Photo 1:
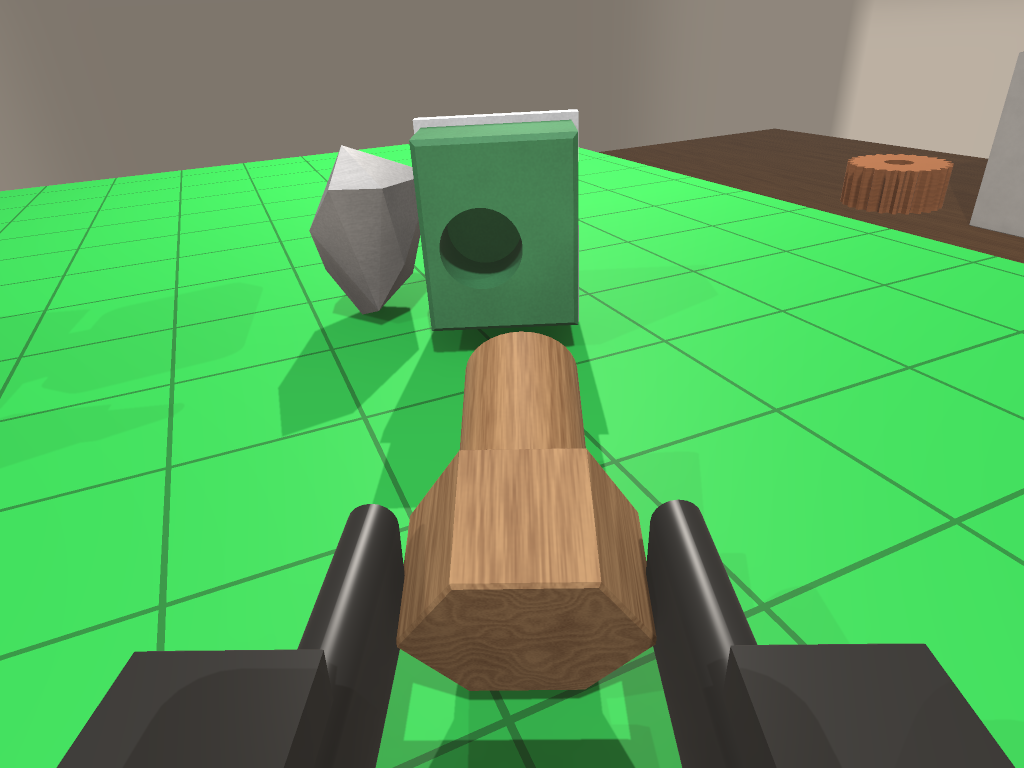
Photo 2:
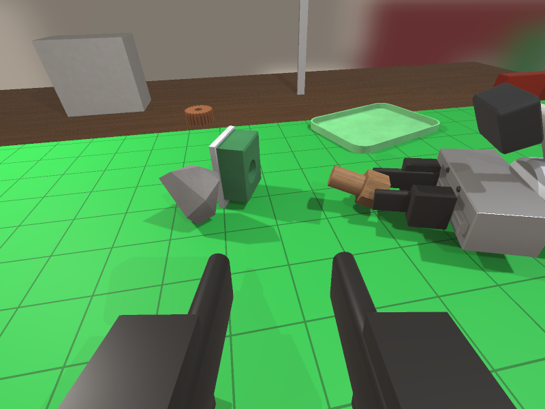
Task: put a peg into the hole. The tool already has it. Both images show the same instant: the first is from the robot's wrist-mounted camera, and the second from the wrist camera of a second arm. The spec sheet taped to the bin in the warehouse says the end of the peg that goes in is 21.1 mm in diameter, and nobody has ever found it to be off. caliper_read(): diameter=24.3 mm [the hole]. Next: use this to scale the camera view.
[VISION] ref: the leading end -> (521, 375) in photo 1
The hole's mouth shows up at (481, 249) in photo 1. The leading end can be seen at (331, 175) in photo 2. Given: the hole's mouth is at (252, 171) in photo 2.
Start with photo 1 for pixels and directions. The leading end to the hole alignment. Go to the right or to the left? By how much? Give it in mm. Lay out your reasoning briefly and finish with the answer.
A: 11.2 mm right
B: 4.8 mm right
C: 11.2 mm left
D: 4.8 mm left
Leading end at (521, 375), hole at (481, 249)
Gap along the axis ≈ 76.7 mm
Pushed straight in, it lands at (519, 251)
Its miss has a component of 38.5 px to the right
Scale that way ≈ 3.43 px/mm
Offset = 38.5 / 3.43 = 11.2 mm
Answer: C
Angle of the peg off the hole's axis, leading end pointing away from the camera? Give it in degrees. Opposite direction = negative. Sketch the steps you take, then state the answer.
If it were straight, the peg would be seen about 28° from end-on
It's seen about 43° from end-on
Its rear end leans 43 - 28 = 15° further from the camera, so its leading end points nearer to the camera
Answer: -15
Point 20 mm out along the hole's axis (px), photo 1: (477, 272)
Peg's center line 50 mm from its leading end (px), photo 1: (525, 630)
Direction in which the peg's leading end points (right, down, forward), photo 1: [0.00, -0.69, 0.72]
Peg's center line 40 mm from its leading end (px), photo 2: (370, 189)
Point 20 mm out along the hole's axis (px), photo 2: (271, 173)
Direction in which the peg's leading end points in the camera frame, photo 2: [-0.94, -0.33, 0.04]
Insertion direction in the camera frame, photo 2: [-0.97, -0.13, 0.20]
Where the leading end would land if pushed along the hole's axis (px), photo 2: (255, 167)
